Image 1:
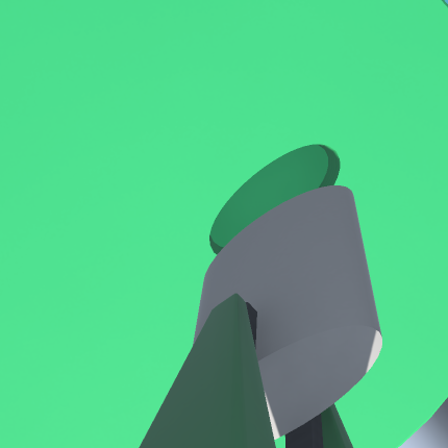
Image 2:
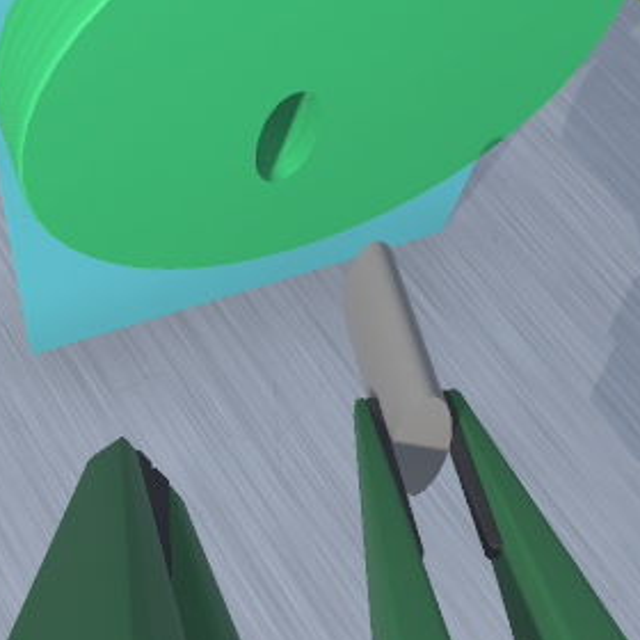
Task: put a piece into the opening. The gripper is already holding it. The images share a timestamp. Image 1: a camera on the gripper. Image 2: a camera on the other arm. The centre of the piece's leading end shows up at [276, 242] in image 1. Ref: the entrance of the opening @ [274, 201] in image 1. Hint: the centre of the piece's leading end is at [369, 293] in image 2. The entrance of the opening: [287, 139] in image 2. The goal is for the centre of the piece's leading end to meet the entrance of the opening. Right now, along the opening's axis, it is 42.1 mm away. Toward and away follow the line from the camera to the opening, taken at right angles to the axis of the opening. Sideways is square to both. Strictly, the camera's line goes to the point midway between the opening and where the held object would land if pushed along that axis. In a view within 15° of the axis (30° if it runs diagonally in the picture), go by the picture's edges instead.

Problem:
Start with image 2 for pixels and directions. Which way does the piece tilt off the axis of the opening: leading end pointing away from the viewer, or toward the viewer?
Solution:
Away
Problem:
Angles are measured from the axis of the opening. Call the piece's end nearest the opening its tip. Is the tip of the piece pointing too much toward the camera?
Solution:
No
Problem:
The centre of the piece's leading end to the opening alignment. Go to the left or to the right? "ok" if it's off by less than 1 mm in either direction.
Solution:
Left
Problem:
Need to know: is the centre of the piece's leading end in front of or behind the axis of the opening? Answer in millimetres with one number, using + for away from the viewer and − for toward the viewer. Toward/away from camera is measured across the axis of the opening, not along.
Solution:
-4
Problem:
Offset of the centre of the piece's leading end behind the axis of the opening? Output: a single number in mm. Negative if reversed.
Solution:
-4
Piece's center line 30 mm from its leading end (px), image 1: [275, 357]
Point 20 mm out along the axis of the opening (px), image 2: [323, 213]
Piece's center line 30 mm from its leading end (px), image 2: [408, 414]
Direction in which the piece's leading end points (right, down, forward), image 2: [-0.07, -0.70, 0.71]
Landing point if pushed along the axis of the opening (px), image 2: [288, 128]
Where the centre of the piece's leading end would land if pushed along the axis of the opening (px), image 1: [260, 215]
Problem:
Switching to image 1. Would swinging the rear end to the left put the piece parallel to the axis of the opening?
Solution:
No
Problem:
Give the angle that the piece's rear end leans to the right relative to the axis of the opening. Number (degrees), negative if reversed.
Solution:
-5
